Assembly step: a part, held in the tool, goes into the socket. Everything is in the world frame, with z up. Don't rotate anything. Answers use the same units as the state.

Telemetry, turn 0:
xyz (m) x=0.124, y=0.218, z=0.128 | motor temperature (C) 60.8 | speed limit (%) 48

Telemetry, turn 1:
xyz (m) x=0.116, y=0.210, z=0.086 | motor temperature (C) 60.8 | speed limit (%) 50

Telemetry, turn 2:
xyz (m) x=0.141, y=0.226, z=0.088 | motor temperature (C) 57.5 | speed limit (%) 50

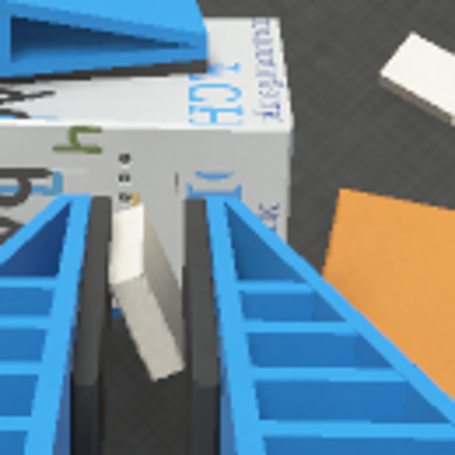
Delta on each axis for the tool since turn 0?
x=0.017, y=0.008, z=-0.040

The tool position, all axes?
x=0.141, y=0.226, z=0.088
